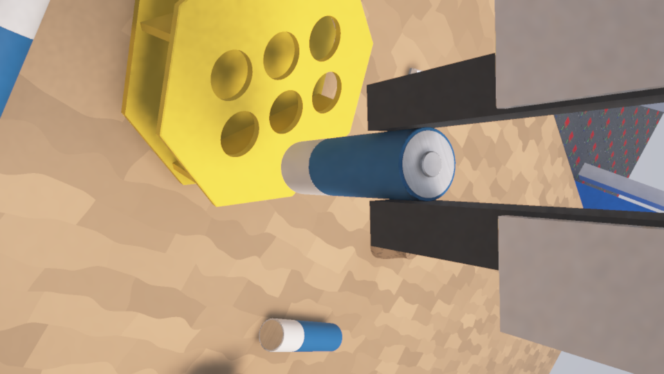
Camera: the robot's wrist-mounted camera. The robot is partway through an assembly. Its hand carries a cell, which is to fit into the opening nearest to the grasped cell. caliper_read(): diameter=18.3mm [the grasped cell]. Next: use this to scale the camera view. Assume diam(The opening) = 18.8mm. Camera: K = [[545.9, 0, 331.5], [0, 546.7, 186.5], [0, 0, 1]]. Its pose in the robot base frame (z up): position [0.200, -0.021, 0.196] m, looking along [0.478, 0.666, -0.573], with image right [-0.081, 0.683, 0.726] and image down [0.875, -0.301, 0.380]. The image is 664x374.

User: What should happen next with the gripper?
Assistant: Tilt the cell's rear end 13.1 degrees toward the bottom of the picture and 26.5 degrees away from the viewer, pivoting on its tip. Then push it straight in.
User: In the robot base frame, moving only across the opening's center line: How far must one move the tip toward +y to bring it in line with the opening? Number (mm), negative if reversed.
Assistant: 0.1
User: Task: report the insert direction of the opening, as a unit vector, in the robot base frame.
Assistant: [0.00, 0.00, -1.00]
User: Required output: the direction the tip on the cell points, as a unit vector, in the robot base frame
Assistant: [0.44, 0.23, -0.87]
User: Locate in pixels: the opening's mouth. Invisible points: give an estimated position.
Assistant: (240, 134)
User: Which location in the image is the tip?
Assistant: (304, 167)
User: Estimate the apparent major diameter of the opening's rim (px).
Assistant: 49
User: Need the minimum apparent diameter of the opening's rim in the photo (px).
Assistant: 35
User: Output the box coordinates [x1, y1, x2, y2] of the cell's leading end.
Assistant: [280, 141, 326, 193]
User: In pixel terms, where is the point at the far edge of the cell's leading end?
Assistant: (325, 175)
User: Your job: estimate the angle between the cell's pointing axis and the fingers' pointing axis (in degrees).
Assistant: 0.0
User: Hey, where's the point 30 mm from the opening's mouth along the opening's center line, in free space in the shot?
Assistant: (294, 162)
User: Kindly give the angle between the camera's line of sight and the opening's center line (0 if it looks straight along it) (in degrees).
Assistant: 44.1
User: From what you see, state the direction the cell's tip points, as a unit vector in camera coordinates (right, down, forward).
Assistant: [-0.51, -0.02, 0.86]
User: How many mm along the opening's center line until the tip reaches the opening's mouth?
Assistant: 35.3 mm
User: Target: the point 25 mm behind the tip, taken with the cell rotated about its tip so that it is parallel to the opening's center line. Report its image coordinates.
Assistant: (358, 195)
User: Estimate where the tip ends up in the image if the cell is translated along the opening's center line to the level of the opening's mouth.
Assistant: (240, 134)
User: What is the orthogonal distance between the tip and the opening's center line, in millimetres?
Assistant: 0.1
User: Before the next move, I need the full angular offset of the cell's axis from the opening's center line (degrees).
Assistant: 29.4
